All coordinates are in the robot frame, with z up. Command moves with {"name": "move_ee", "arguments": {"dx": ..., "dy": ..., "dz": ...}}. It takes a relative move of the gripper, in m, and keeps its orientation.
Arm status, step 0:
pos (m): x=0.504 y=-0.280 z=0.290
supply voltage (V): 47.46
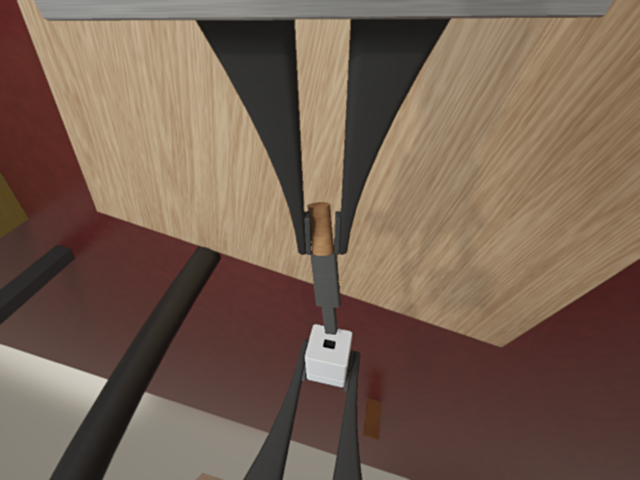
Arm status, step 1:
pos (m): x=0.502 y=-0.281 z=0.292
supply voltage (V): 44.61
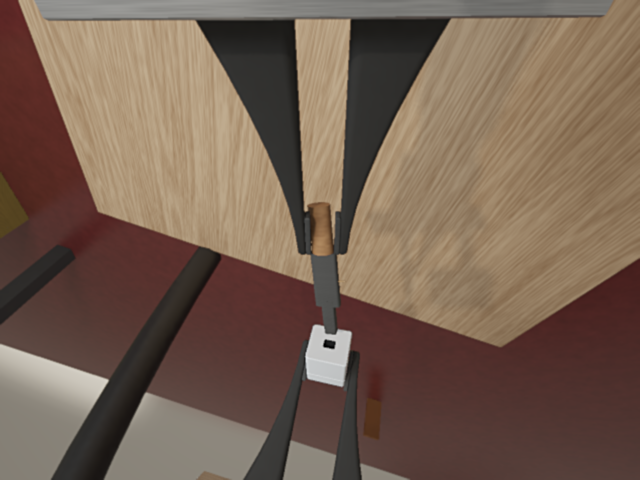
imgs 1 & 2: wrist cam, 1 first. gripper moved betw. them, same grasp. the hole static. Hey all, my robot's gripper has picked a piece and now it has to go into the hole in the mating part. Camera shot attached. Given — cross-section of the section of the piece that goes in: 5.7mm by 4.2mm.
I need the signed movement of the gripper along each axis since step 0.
x=-0.002 y=-0.001 z=0.002
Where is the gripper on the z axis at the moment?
0.292 m
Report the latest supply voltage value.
44.61 V
